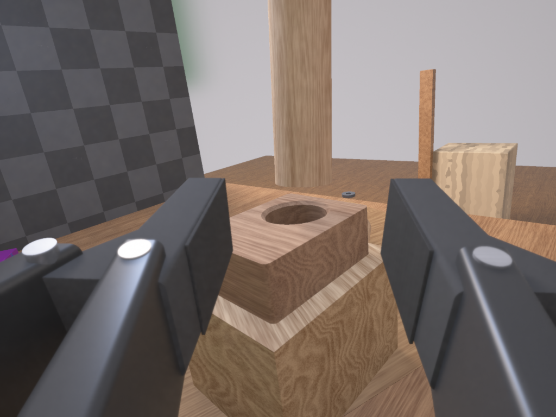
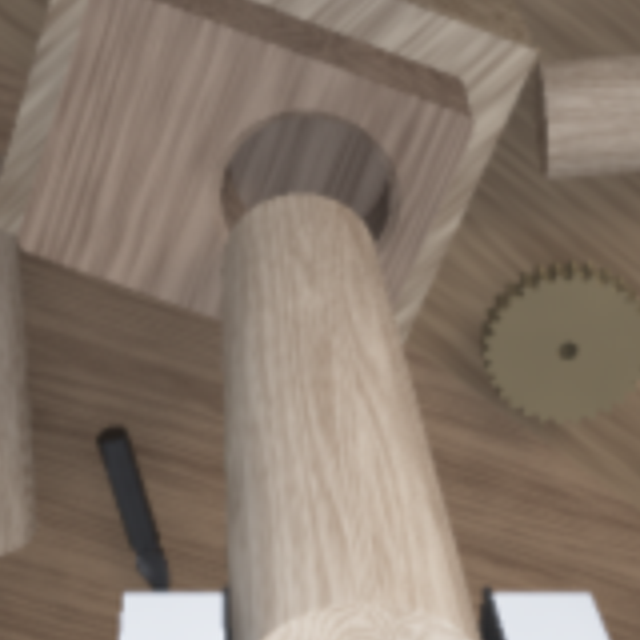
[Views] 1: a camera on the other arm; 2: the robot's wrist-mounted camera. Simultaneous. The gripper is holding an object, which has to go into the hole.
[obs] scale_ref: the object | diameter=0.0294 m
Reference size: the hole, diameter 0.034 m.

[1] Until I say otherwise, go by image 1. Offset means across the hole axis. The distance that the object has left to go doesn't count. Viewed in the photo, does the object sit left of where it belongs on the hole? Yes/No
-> No

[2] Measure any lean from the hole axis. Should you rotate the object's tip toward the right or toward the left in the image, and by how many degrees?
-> Toward the right, 4°

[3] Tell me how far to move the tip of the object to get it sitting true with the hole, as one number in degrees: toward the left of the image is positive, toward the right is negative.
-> -4°

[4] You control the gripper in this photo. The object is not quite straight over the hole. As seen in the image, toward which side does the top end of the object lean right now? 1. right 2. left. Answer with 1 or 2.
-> 1

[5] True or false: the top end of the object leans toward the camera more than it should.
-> False

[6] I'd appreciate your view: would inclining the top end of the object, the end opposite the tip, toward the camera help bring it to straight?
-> Yes

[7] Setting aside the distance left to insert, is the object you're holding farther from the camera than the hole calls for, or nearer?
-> Nearer

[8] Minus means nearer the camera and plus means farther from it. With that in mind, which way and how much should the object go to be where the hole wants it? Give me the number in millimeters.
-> +3 mm

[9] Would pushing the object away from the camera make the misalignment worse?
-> No
